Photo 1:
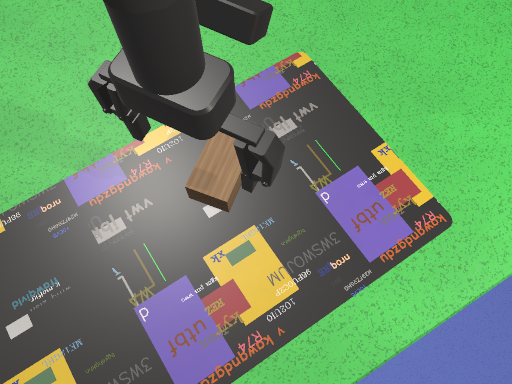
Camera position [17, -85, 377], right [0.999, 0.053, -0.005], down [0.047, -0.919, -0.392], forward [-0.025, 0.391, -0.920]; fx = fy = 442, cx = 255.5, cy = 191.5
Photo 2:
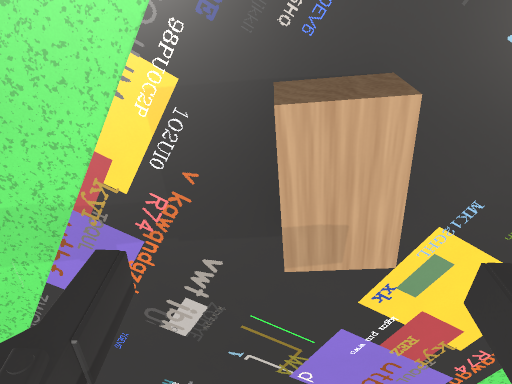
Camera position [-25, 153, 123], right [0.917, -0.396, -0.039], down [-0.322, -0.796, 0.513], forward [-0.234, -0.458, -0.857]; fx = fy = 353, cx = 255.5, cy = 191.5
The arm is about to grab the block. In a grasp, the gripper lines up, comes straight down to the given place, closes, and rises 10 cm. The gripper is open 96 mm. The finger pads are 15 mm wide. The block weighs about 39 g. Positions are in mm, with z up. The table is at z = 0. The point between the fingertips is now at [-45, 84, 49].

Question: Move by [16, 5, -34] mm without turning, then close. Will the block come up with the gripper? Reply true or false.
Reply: true

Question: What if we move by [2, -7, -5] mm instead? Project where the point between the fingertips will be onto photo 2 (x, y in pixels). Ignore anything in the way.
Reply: [310, 278]

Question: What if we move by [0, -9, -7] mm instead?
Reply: [307, 281]

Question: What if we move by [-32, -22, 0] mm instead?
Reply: [229, 348]

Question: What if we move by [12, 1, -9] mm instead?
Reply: [335, 243]
